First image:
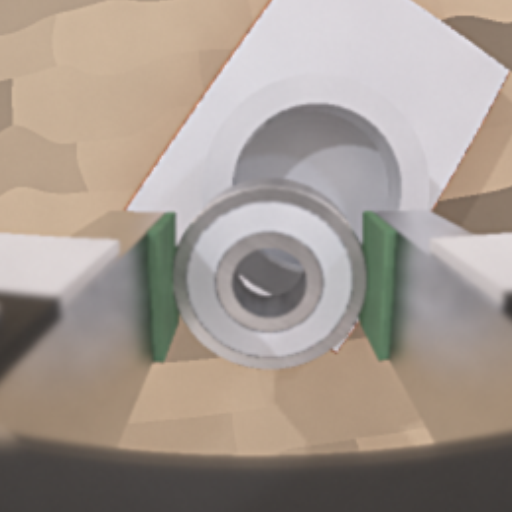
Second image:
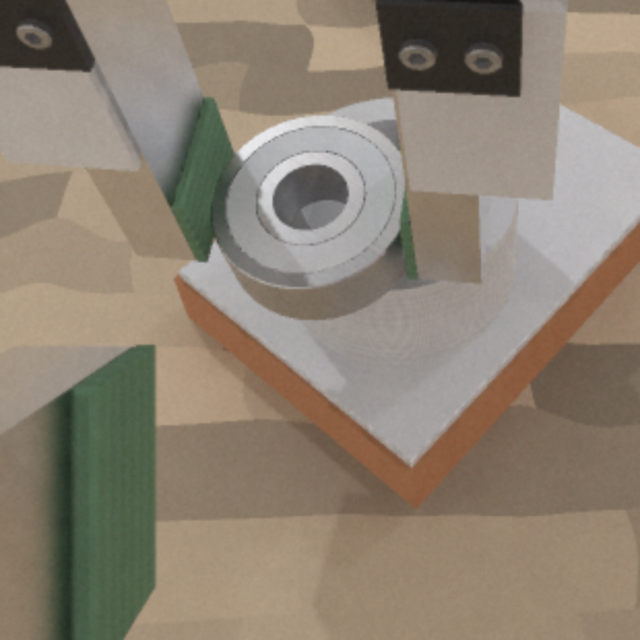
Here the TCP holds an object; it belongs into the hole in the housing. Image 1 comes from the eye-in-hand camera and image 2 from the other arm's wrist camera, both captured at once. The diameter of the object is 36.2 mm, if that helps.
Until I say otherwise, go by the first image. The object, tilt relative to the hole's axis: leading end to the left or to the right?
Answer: right
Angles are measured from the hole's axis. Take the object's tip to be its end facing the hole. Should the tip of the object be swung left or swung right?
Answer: It should be swung left.
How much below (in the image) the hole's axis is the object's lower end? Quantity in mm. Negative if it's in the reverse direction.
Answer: 15.6
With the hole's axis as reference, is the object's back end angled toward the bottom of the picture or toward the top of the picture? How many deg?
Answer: 8° down
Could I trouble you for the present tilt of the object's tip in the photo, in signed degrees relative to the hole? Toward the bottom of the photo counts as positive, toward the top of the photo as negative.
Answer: -8°
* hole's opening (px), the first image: (318, 188)
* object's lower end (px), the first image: (270, 264)
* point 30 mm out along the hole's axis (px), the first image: (341, 188)
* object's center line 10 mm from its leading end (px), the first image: (269, 279)
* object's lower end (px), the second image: (323, 231)
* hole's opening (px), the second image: (392, 186)
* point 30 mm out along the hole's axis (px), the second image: (380, 76)
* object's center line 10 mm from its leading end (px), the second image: (313, 203)
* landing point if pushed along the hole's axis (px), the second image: (326, 245)
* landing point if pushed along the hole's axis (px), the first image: (269, 261)
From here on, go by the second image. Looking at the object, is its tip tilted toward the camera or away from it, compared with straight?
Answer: away
